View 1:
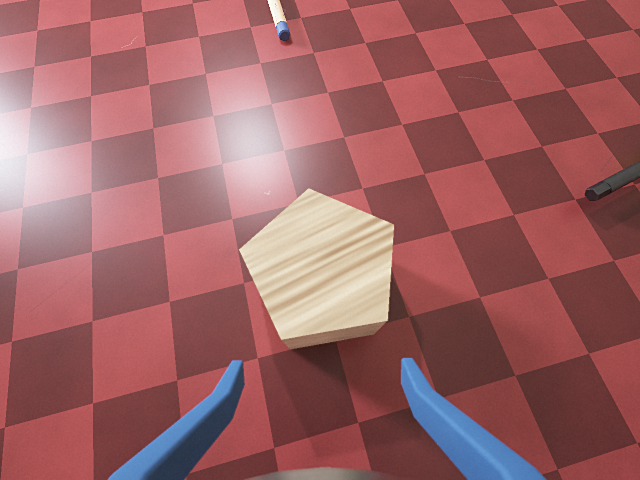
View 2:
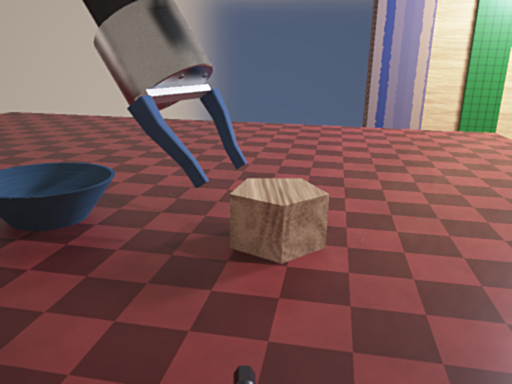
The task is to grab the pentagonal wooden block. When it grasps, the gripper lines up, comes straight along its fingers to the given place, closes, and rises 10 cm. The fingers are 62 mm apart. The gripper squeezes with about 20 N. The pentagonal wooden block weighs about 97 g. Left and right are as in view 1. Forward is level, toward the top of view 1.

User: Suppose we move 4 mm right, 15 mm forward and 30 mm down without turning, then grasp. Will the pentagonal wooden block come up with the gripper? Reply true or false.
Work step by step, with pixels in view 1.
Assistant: Open fingertips: [268, 342] and [394, 340]
Their height above the table: 19 mm
Way in: clear.
The fingers overlap it by 10 mm from their tips.
They meet a corner or a slope.
That's too steep for friction to hold.
Answer: false

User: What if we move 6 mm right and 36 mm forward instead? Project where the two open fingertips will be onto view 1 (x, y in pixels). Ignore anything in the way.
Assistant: [265, 285] and [408, 283]

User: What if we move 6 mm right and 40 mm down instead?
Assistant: [272, 375] and [396, 374]
